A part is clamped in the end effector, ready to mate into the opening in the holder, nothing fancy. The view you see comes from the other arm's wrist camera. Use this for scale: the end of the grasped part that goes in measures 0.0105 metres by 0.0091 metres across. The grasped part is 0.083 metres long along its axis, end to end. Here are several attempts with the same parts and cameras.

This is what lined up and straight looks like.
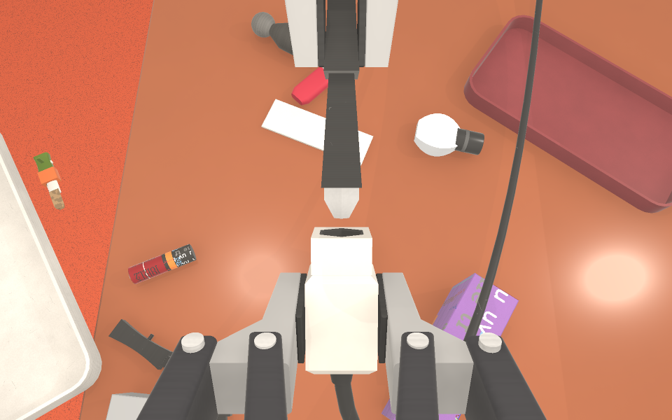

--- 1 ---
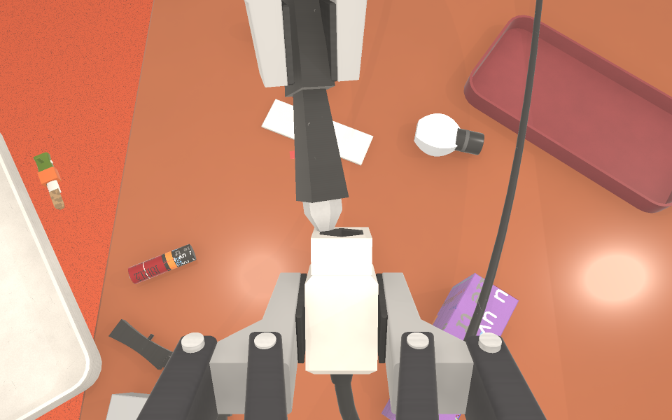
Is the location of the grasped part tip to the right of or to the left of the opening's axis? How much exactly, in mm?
Left, 4.3 mm
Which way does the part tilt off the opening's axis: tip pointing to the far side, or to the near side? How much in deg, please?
Near side, 1°
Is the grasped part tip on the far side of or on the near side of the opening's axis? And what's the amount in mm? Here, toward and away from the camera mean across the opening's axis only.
Far side, 1.3 mm
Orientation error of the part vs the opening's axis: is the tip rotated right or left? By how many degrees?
Right, 6°
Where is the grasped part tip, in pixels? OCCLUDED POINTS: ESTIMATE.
[325, 230]
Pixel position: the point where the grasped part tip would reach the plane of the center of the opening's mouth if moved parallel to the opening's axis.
[325, 231]
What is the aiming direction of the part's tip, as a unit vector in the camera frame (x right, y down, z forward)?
[0.11, 0.99, 0.12]

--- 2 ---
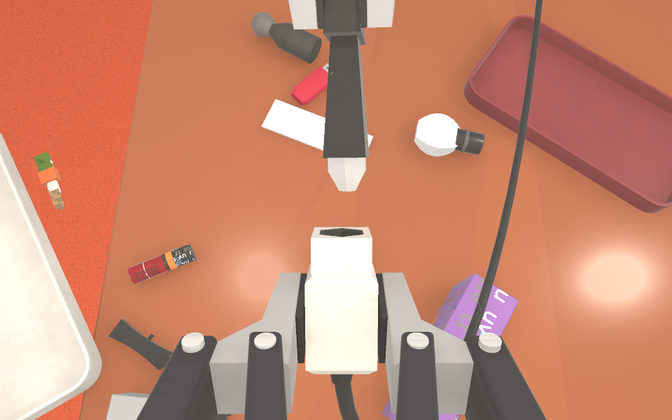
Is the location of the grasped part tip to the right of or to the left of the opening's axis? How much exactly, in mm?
Right, 1.6 mm
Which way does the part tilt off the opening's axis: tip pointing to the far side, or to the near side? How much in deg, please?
0°
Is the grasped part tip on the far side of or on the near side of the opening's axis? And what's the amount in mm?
Near side, 5.6 mm
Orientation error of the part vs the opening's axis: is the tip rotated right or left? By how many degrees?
Right, 1°
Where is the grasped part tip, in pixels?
[347, 190]
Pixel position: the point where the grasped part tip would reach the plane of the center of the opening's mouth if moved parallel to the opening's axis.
[347, 236]
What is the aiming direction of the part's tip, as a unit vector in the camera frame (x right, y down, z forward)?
[0.01, 0.99, 0.14]

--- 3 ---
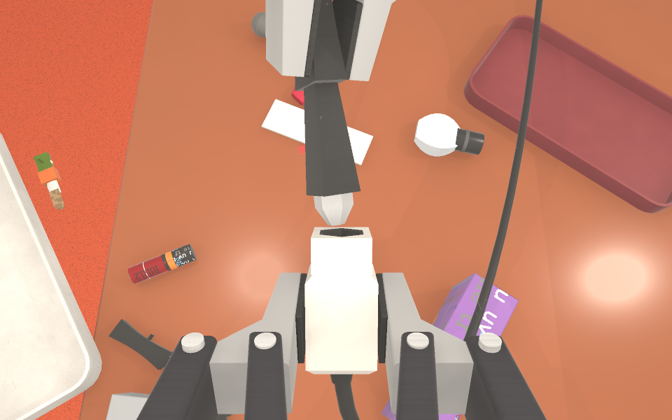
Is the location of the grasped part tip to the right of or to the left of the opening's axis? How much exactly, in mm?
Left, 1.4 mm
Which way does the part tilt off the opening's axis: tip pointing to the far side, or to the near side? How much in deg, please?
Near side, 1°
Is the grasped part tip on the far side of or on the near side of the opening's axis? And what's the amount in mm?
Far side, 1.1 mm
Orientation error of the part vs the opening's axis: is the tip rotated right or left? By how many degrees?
Right, 6°
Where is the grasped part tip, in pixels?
[336, 224]
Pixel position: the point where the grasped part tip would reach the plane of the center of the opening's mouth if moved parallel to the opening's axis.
[336, 231]
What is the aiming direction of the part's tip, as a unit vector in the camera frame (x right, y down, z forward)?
[0.11, 0.99, 0.11]

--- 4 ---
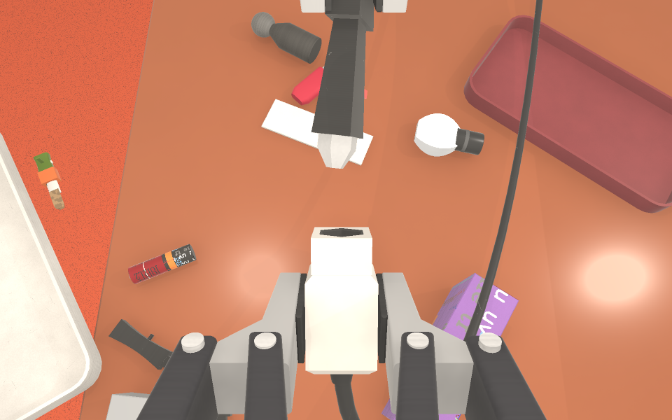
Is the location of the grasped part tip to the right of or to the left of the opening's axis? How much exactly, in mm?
Left, 1.8 mm
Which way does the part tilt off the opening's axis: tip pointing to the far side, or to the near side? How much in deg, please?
0°
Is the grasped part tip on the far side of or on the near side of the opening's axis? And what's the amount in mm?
Far side, 0.5 mm
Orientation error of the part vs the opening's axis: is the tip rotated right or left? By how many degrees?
Left, 6°
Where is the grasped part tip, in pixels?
[334, 167]
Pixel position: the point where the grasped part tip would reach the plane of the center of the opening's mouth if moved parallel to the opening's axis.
[334, 231]
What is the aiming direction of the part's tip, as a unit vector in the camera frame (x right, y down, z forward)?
[-0.11, 0.98, 0.13]

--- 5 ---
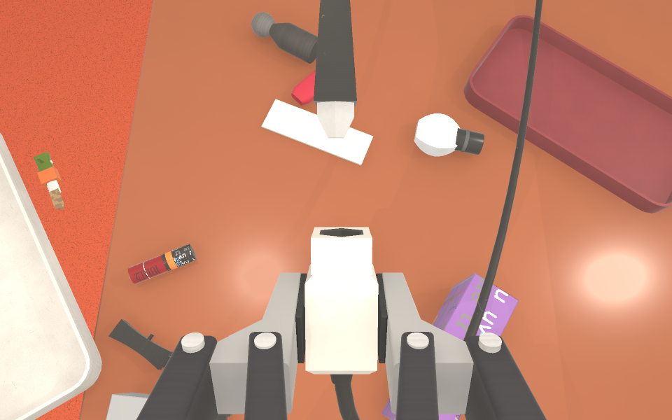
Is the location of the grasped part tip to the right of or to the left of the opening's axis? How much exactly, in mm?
Left, 1.4 mm
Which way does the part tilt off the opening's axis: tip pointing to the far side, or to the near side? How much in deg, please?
Near side, 1°
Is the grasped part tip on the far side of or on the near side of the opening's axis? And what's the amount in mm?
Near side, 4.4 mm
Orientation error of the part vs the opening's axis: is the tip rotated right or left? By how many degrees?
0°
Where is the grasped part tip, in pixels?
[335, 137]
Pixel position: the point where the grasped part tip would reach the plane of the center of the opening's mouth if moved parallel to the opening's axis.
[336, 235]
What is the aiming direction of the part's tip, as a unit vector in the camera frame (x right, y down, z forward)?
[0.00, 0.99, 0.11]

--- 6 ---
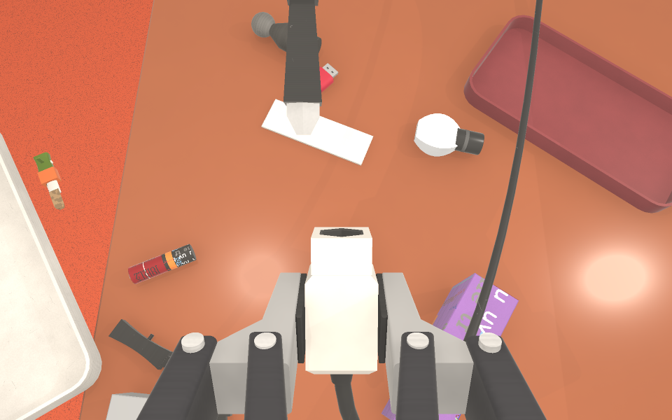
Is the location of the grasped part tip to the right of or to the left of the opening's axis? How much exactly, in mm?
Left, 10.3 mm
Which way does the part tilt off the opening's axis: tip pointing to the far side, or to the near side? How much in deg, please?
0°
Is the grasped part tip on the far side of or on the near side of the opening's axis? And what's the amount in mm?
Far side, 11.0 mm
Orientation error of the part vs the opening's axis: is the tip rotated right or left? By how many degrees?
0°
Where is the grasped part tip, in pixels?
[303, 134]
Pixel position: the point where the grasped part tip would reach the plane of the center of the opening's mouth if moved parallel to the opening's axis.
[304, 225]
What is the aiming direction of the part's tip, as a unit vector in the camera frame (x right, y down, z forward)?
[0.00, 0.99, 0.14]

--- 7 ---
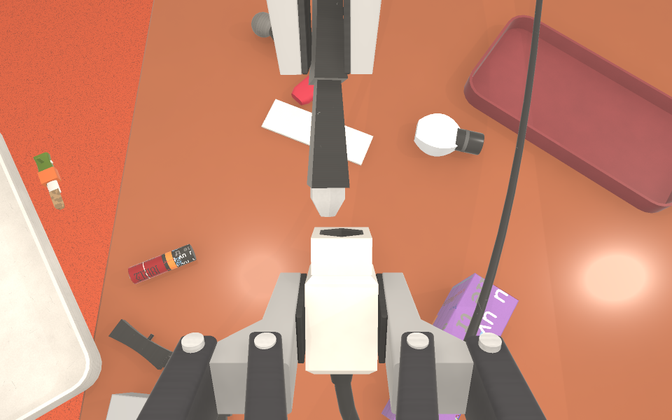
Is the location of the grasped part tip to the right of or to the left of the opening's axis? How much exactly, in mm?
Left, 3.8 mm
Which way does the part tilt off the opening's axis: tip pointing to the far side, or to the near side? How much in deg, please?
0°
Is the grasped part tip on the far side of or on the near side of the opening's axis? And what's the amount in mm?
Far side, 7.5 mm
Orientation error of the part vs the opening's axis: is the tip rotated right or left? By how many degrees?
0°
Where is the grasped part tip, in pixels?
[327, 215]
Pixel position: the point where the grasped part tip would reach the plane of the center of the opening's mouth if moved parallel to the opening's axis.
[327, 227]
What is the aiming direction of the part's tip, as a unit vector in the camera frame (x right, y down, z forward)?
[0.00, 0.99, 0.14]
